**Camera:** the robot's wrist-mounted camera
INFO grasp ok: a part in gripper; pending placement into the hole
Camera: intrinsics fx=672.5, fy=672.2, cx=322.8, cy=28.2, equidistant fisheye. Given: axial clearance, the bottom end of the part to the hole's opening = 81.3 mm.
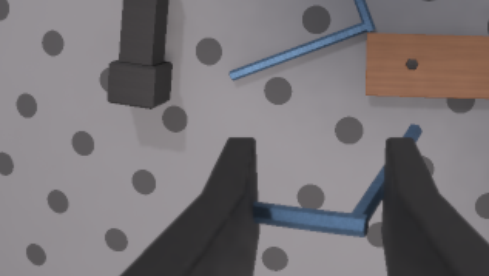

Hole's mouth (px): (412, 64)
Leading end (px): (414, 130)
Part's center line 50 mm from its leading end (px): (367, 206)
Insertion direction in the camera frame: [0.12, -0.06, 0.99]
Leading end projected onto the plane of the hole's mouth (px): (411, 86)
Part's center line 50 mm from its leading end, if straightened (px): (418, 185)
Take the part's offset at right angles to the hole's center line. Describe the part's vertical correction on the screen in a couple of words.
Move it up
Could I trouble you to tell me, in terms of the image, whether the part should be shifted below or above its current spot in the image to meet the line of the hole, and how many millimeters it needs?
Above, 8.4 mm
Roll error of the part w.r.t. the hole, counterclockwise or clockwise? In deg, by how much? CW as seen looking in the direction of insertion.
Hard to tell from this view: probably between 28° clockwise and 5° counterclockwise. I'd look again from closer, or from another side.
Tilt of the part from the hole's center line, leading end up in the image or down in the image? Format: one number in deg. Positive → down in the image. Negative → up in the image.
-6
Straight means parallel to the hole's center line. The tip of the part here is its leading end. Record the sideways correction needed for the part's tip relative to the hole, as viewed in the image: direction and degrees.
Left, 11°
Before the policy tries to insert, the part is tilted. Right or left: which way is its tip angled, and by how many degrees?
Right, 11 degrees
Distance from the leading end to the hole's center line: 8.4 mm
